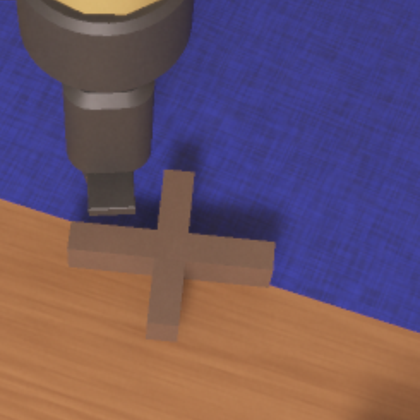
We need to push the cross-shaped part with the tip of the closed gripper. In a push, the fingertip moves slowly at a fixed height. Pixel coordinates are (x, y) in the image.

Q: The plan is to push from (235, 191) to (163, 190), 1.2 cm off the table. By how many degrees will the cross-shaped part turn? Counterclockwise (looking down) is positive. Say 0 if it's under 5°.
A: 23
